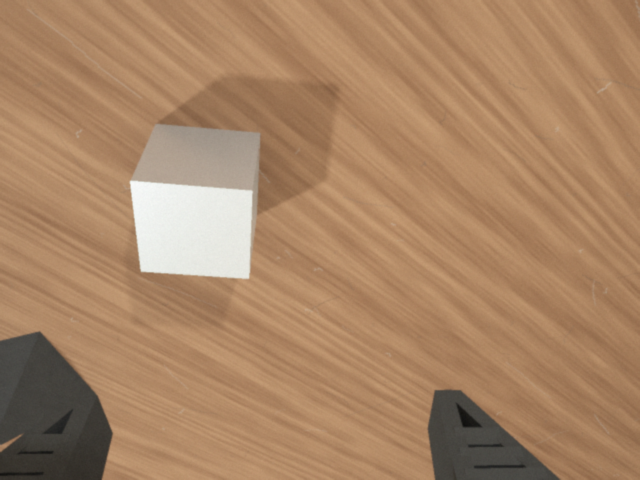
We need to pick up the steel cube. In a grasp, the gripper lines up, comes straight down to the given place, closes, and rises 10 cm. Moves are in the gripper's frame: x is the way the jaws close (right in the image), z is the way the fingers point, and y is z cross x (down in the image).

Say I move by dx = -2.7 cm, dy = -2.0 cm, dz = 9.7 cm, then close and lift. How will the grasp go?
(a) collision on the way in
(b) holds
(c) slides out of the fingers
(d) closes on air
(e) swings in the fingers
d

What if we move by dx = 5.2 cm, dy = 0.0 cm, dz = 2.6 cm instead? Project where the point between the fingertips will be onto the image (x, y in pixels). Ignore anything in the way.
(501, 312)

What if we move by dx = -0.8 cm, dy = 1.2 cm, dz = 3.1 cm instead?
(246, 331)

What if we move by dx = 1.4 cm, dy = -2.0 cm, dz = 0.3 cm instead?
(341, 328)
